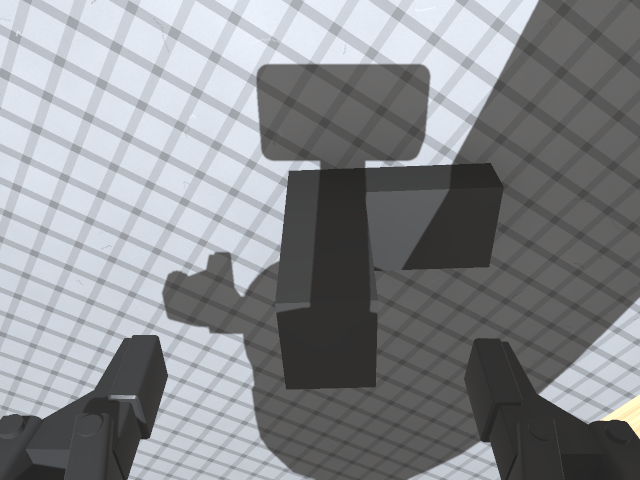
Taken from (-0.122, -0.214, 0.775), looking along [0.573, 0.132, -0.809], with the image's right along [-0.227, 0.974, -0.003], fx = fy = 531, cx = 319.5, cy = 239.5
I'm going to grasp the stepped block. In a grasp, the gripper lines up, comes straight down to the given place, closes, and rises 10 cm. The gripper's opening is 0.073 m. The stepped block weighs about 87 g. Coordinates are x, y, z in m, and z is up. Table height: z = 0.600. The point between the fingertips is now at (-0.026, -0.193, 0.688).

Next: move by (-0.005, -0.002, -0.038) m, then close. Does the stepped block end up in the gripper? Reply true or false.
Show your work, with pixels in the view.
Open fingertips: (190, 243) and (440, 246)
Their height above the table: 0.050 m
Way in: clear.
The fingers overlap it by 0.022 m from their tips.
Width at the pads: 0.027 m
Once gripped, the pads press on it head-on.
Weight: about 87 g
Center of mass: (359, 251), 0.020 m horizontally from the middle of where it's gripped
The pads can hold that.
Answer: true
